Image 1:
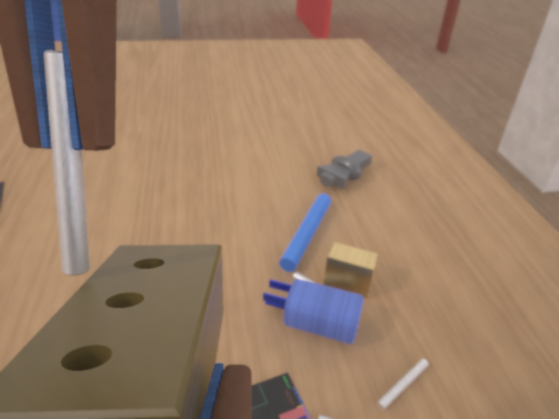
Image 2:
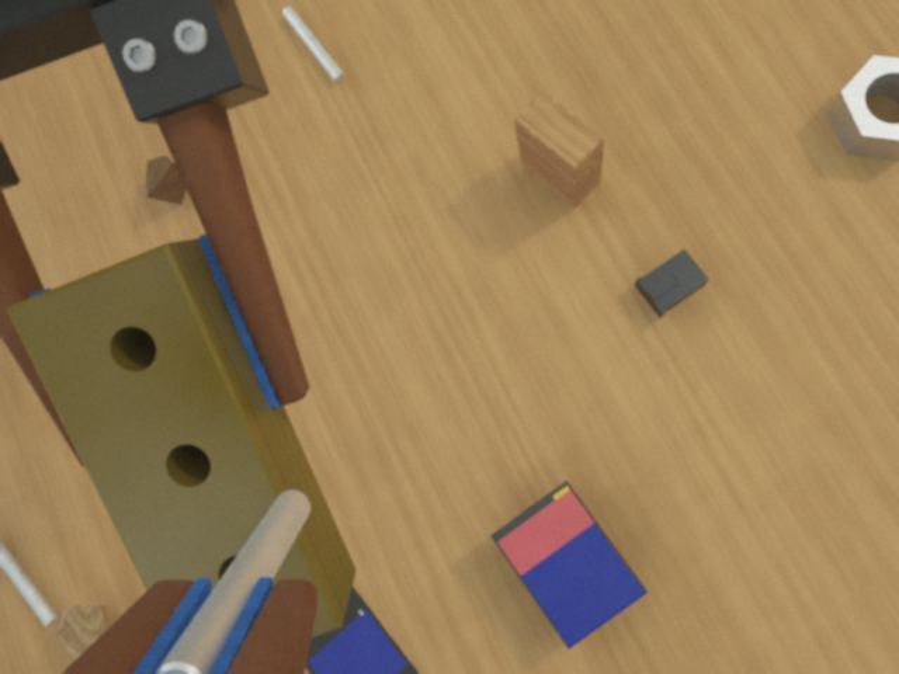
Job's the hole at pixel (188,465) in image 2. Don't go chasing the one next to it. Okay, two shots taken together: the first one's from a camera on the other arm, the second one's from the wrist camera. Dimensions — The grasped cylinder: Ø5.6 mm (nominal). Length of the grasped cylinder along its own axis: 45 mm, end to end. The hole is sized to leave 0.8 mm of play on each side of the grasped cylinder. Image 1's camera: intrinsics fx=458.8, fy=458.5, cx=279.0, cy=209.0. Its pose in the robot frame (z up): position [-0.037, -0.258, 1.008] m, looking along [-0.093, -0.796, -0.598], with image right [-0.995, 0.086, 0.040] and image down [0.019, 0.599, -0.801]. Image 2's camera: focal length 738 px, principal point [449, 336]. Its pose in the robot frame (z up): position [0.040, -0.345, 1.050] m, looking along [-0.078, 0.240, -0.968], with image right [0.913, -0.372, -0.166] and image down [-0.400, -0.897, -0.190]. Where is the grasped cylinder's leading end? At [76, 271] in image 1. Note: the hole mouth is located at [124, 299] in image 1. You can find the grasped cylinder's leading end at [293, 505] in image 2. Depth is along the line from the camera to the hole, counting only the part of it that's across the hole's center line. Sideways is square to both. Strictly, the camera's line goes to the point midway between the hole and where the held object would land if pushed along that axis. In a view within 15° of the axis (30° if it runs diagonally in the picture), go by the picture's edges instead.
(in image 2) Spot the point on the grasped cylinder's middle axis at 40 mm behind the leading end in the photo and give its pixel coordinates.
[196, 660]
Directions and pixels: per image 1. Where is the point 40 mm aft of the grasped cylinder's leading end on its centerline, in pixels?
[61, 78]
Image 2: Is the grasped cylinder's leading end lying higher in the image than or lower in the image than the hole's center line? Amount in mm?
Lower, 6.0 mm
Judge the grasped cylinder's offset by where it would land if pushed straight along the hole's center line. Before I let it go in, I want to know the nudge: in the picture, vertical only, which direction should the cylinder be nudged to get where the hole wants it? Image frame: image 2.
Up
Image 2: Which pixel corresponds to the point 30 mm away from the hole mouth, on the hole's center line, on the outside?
[98, 555]
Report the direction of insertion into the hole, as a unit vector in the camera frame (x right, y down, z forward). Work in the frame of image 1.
[0.00, 0.97, 0.23]
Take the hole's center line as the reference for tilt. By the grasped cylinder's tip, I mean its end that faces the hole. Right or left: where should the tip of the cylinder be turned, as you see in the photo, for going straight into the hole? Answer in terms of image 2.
left
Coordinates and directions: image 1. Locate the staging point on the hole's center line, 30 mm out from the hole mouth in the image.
[112, 143]
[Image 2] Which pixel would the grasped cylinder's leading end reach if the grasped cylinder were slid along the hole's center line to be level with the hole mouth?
[295, 501]
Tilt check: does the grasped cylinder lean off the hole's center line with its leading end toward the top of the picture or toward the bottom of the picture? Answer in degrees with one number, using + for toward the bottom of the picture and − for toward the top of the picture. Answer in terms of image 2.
0.1
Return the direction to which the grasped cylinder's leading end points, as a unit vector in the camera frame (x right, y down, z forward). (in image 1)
[-0.04, 0.97, 0.25]
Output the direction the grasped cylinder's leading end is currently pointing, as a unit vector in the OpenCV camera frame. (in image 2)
[0.04, -0.18, 0.98]
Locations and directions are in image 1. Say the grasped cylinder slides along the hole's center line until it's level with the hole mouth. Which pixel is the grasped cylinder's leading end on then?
[76, 278]
